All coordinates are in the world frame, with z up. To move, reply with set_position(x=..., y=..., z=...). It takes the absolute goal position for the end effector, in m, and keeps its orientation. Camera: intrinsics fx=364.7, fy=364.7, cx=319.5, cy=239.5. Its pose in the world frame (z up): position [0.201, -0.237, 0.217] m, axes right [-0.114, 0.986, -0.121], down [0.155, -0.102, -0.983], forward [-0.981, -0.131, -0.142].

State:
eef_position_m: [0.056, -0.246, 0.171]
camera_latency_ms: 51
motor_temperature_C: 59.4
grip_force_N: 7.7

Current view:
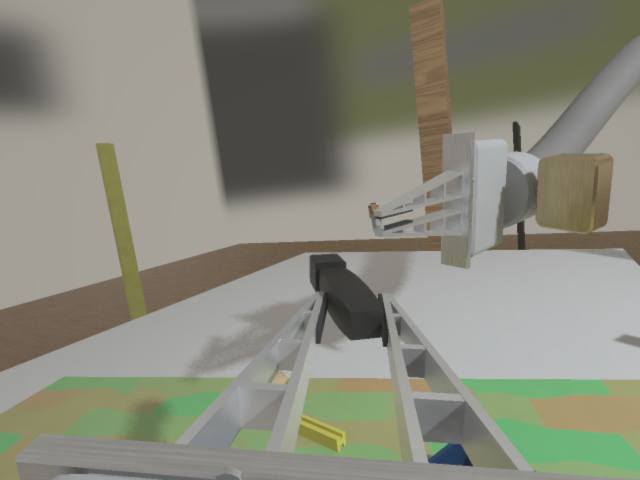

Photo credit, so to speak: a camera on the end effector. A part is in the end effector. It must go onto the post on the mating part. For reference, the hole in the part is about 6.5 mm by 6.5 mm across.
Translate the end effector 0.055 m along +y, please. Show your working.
Now at [0.056, -0.246, 0.171]
Move by [0.000, 0.055, 0.000]
x: 0.056 + 0.000 = 0.056
y: -0.246 + 0.055 = -0.191
z: 0.171 + 0.000 = 0.171
=> set_position(x=0.056, y=-0.191, z=0.171)
